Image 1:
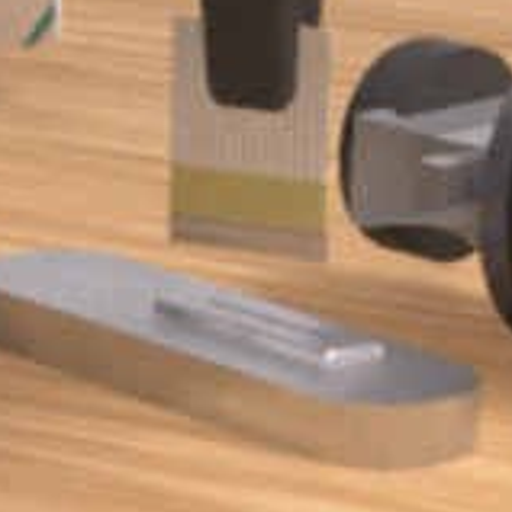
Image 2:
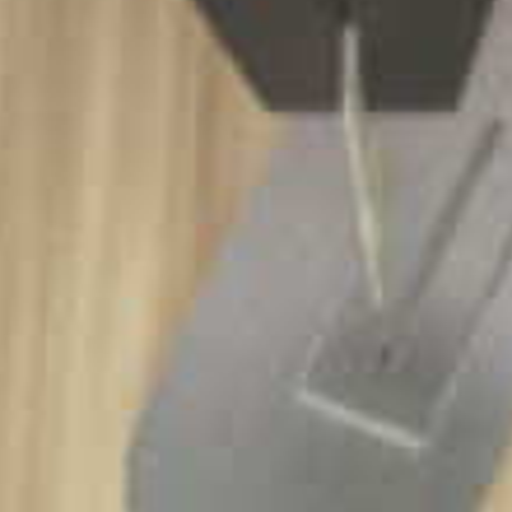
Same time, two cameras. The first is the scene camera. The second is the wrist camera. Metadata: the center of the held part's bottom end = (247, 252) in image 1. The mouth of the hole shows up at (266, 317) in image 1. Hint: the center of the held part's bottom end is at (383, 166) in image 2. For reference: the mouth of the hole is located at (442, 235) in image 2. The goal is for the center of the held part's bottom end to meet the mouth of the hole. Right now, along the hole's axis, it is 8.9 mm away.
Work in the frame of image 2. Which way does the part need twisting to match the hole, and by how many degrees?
Clockwise, 23°

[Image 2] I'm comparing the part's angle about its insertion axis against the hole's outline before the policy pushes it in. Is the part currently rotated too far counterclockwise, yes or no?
Yes.

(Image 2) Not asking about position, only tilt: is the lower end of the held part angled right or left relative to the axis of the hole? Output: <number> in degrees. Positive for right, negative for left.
1

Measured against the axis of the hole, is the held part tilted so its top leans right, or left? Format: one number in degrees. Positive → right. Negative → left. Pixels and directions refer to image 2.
-1

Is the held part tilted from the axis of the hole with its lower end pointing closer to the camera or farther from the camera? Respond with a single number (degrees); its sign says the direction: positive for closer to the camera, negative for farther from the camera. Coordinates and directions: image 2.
1

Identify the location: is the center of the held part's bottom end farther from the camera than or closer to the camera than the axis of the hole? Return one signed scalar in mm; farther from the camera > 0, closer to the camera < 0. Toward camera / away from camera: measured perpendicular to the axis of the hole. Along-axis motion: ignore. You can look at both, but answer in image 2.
1.7

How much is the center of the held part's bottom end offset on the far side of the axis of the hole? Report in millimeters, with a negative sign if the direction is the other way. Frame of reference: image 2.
1.7

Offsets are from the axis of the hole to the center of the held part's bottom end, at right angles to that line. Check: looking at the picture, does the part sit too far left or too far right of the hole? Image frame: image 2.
Too far left

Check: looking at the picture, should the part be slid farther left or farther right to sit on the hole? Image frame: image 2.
Farther right
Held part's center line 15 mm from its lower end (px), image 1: (249, 131)
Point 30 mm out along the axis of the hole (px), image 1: (277, 77)
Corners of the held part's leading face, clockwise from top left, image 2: (382, 38), (390, 38), (383, 301), (375, 301)
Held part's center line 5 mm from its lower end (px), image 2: (378, 134)
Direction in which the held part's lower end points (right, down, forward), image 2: [-0.01, 0.33, 0.94]
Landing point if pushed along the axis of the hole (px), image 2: (387, 216)
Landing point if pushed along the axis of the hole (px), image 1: (244, 323)

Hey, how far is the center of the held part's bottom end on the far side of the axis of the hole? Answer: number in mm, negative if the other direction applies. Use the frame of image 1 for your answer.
-3.2
